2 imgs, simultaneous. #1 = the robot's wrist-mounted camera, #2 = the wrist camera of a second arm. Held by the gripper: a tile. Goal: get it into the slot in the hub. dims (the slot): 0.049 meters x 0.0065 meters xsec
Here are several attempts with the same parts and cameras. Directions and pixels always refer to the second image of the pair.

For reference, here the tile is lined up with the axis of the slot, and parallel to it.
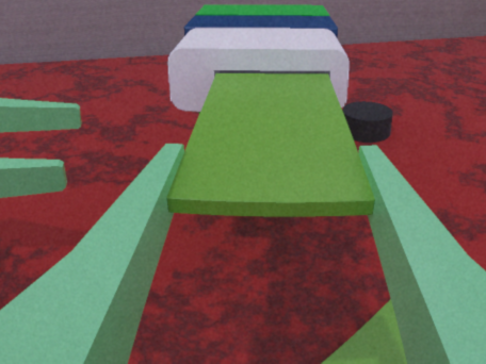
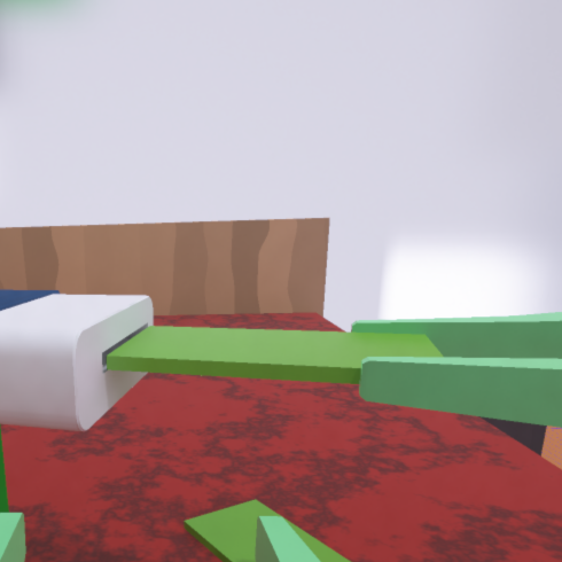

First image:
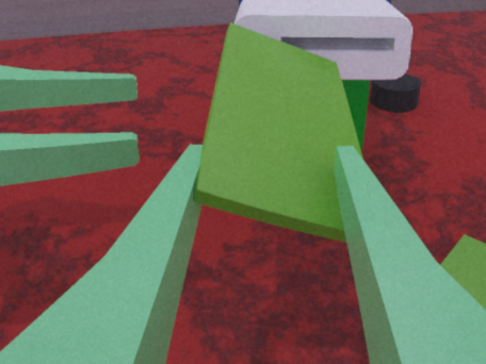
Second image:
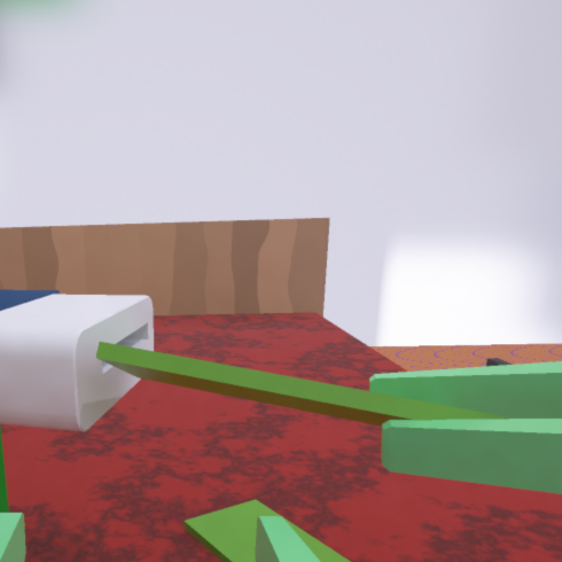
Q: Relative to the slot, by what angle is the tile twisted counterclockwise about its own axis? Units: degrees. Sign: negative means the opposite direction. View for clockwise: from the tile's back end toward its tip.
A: -22.3
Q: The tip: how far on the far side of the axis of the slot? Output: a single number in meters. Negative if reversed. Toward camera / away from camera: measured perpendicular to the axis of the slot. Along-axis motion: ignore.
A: -0.0231
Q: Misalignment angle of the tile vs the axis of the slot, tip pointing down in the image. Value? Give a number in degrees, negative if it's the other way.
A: -7.7
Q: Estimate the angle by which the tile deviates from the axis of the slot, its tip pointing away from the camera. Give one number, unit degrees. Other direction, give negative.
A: -2.3
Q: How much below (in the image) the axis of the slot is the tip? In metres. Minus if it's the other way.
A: 0.0052

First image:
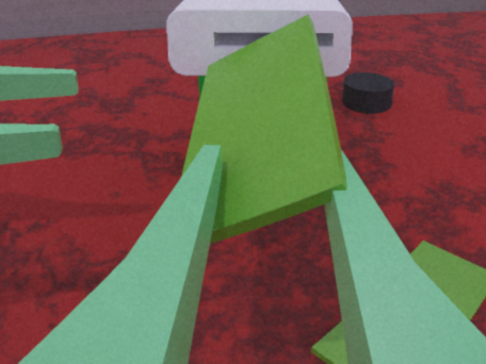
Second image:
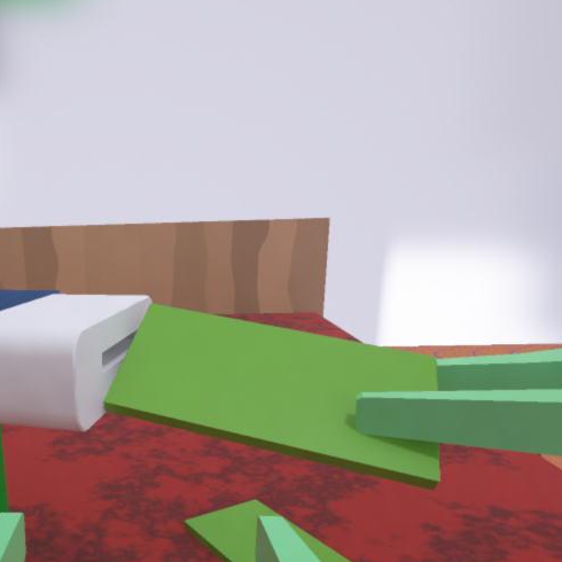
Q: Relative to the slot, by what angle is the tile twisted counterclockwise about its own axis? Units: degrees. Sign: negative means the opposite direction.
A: 29.8
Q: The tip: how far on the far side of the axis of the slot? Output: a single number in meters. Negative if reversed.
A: -0.0053
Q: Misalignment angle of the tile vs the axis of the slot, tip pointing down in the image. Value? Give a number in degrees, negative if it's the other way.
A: -9.0
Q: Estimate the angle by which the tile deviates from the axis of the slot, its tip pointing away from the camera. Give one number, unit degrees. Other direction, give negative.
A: -2.7
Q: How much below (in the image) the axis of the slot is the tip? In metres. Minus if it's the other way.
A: 0.0025

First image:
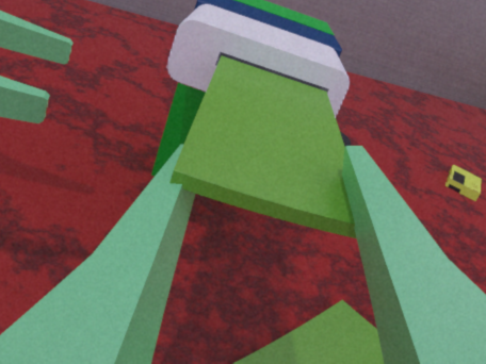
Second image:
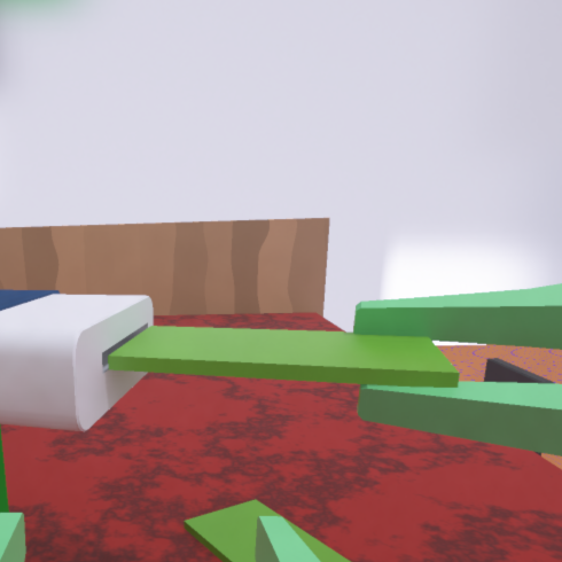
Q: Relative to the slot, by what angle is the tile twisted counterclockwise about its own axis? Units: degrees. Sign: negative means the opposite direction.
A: 0.0
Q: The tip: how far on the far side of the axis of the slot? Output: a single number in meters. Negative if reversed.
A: 0.0001
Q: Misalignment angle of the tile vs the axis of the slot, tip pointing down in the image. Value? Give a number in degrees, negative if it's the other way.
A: 0.0
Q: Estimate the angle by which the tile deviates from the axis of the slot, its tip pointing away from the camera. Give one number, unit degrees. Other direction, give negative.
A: -0.2
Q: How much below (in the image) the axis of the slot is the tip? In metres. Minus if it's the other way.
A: 0.0000

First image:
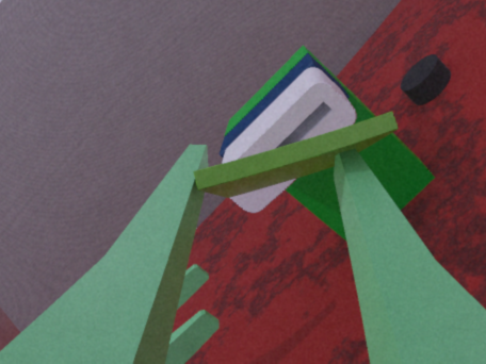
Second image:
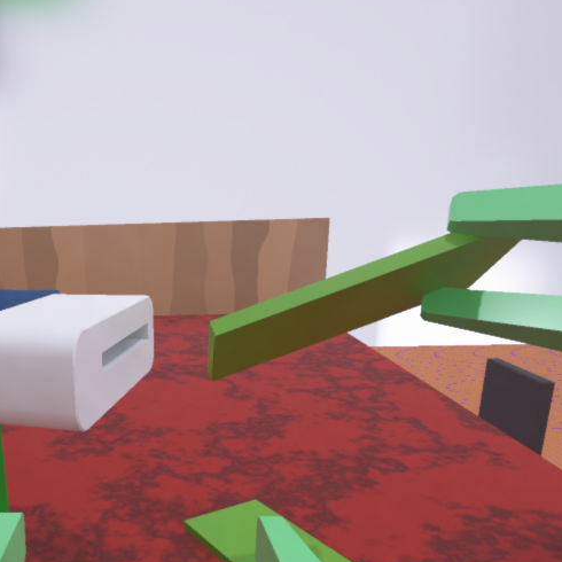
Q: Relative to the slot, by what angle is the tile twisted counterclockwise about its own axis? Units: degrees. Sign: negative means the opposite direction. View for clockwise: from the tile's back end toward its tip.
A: -29.6
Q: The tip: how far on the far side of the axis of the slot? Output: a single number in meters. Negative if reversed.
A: -0.0088
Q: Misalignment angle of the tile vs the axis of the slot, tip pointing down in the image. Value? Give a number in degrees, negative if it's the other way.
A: 22.7
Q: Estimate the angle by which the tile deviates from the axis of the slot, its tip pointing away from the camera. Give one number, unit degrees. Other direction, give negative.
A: -17.2
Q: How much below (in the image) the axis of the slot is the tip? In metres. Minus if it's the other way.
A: 0.0021

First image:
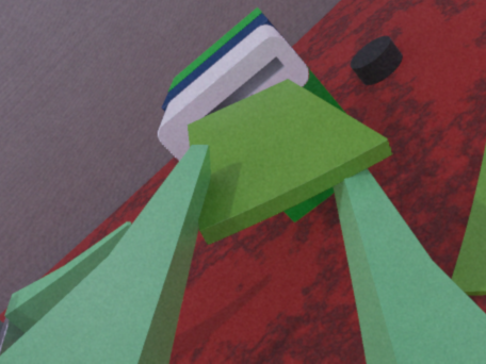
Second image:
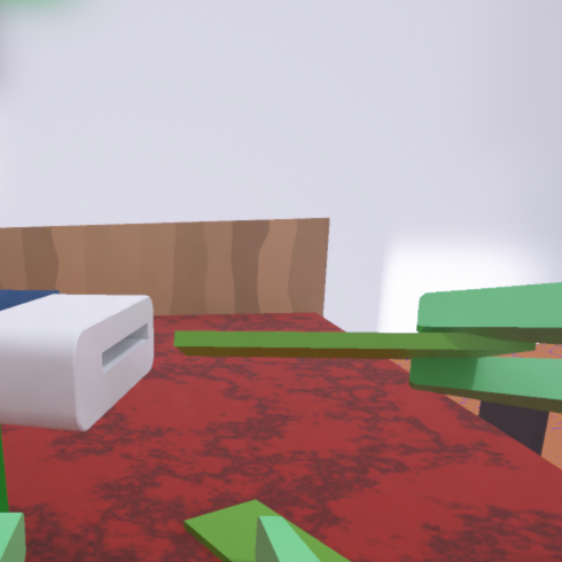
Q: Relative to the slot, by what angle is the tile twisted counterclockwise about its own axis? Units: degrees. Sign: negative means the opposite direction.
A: -17.4
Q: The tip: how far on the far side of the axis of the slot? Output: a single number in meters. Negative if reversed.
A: -0.0004
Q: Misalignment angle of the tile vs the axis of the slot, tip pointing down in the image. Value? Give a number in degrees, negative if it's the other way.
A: 1.7
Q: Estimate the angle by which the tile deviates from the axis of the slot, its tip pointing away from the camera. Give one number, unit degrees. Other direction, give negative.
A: -7.6
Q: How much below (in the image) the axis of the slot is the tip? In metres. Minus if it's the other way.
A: -0.0008
